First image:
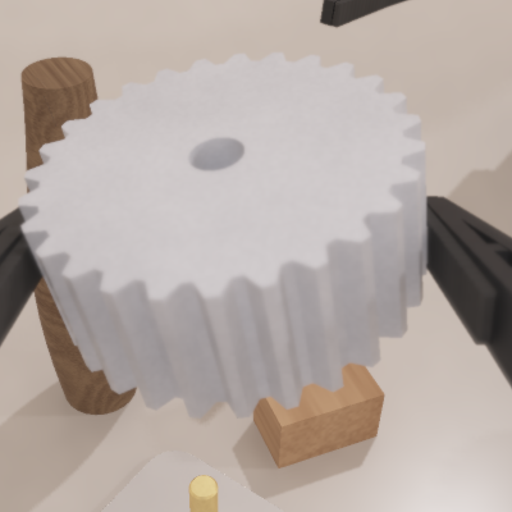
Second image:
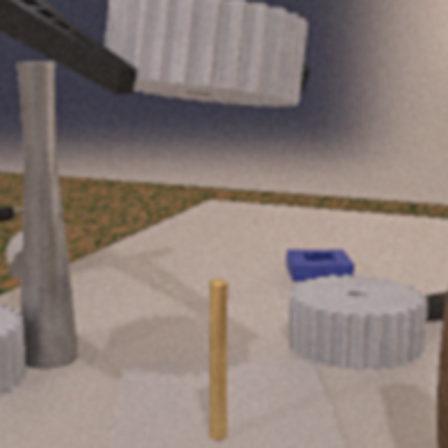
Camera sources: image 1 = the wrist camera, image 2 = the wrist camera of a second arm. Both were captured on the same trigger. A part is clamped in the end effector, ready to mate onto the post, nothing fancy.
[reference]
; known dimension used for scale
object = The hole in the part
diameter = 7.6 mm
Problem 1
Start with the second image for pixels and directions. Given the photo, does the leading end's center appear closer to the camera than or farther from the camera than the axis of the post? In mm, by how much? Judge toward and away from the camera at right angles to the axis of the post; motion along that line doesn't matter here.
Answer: closer, 4 mm
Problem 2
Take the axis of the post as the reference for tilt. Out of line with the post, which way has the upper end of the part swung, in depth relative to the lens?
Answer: Away from the lens
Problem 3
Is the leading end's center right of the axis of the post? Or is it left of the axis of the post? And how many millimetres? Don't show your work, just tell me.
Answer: left, 5 mm
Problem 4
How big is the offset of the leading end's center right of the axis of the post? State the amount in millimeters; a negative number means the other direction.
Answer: -5
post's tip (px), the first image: (203, 486)
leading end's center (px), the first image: (242, 270)
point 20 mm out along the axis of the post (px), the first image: (201, 418)
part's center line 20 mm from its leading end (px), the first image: (218, 162)
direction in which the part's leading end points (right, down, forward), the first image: [0.17, 0.74, 0.65]
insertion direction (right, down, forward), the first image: [-0.01, 0.78, 0.63]
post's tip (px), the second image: (218, 281)
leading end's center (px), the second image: (199, 93)
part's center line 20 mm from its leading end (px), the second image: (208, 19)
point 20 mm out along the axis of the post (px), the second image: (218, 213)
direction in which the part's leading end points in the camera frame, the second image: [-0.11, 0.99, 0.08]
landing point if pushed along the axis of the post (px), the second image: (200, 285)
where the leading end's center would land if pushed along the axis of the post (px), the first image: (237, 486)
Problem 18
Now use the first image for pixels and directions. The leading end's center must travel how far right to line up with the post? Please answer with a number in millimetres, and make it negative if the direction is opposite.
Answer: -7
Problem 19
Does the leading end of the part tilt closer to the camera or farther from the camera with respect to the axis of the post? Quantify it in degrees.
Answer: farther, 2°
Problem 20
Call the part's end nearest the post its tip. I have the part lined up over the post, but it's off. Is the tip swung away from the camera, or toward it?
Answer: Away from the camera.
